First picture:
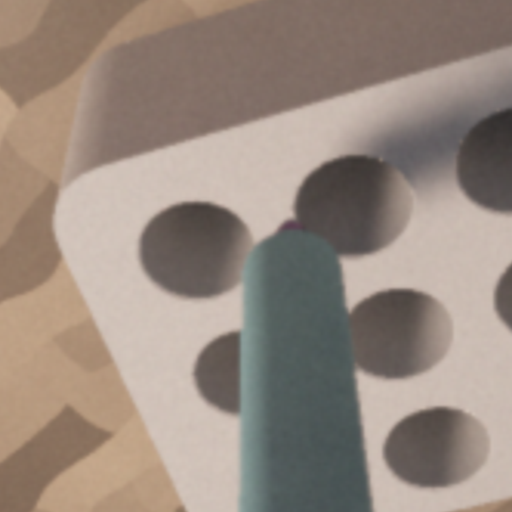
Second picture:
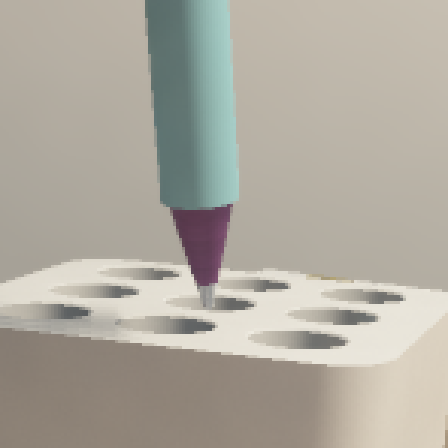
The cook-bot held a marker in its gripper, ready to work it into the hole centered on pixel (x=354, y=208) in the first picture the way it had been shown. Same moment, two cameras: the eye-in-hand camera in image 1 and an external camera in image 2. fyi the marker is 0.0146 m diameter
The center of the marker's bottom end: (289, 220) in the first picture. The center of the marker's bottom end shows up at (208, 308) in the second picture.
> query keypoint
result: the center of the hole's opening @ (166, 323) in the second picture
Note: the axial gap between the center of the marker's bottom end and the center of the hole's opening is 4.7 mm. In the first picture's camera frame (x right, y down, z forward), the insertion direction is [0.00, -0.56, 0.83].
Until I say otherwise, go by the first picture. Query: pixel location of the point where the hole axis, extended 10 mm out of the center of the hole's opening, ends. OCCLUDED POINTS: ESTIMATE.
(357, 242)
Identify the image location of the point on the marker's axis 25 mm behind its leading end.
(293, 287)
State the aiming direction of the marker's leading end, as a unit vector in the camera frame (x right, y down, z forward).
[0.00, -0.41, 0.91]
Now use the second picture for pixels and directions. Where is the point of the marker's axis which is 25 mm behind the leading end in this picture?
(199, 178)
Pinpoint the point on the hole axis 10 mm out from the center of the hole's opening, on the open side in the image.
(168, 272)
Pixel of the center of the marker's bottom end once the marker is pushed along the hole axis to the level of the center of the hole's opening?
(207, 332)
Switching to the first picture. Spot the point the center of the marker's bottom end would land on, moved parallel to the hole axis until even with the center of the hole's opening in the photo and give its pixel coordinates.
(289, 205)
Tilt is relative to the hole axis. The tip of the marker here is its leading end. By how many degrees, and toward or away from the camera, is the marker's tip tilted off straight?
10 degrees, away from the camera.
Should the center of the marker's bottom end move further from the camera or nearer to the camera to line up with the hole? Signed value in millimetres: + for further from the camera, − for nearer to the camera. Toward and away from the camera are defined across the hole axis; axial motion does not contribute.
1.4
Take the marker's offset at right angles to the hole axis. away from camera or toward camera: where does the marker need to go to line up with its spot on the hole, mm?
away from camera, 1.4 mm
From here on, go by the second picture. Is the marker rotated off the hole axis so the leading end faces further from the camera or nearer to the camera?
Further
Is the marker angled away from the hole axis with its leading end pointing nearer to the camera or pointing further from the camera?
Further
